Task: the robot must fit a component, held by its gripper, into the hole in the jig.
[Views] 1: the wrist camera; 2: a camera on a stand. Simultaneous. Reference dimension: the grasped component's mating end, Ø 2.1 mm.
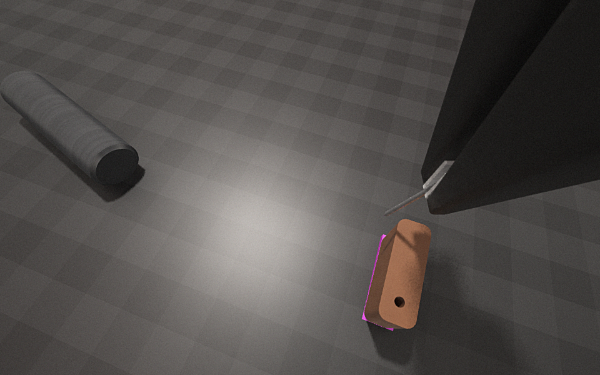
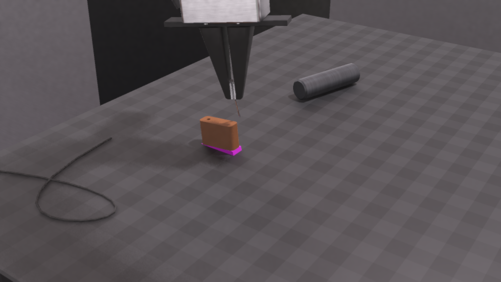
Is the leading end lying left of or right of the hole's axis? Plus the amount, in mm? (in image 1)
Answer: Left, 2.6 mm
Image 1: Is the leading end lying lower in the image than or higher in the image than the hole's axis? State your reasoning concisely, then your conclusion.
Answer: Leading end at (383, 215), hole at (399, 302)
Gap along the axis ≈ 2.4 mm
Pushed straight in, it lands at (382, 217)
Its miss has a component of 84.9 px up in the image
Scale that way ≈ 2.29 px/mm
Offset = 84.9 / 2.29 = 37.1 mm
Answer: Higher
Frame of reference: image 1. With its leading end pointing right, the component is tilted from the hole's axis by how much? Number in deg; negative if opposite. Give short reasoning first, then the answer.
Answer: Leading end at (383, 215)
30 mm back along its center line: (428, 190)
If it were straight, that would be at (404, 187)
The difference has a component of 24.6 px right
At about 2.69 px/mm, that's 24.6 / 2.69 = 9.1 mm
Its back end leans asin(9.1 / 30) = 18° that way, so its leading end points left
Answer: -18
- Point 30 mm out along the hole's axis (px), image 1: (429, 295)
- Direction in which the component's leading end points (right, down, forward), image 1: [-0.31, 0.40, 0.86]
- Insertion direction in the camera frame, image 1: [0.00, 0.44, 0.90]
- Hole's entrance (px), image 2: (208, 119)
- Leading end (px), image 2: (239, 117)
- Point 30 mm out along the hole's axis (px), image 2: (205, 94)
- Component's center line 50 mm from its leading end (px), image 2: (231, 82)
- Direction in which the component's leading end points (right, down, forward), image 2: [0.17, 0.73, 0.66]
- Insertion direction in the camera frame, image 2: [0.08, 0.90, 0.42]
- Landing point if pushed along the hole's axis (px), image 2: (240, 119)
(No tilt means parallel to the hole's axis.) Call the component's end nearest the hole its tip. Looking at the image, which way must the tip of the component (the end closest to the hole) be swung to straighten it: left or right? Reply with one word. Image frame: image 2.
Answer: left
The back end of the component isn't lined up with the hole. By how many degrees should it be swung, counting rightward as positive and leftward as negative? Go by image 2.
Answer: +7°
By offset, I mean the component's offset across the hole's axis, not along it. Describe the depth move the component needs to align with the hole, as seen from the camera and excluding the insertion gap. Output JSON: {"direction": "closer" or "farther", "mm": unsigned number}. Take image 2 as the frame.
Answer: {"direction": "farther", "mm": 10.2}
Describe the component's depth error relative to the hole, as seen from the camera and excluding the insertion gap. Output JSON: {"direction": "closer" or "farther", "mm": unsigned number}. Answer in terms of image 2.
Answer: {"direction": "closer", "mm": 10.2}
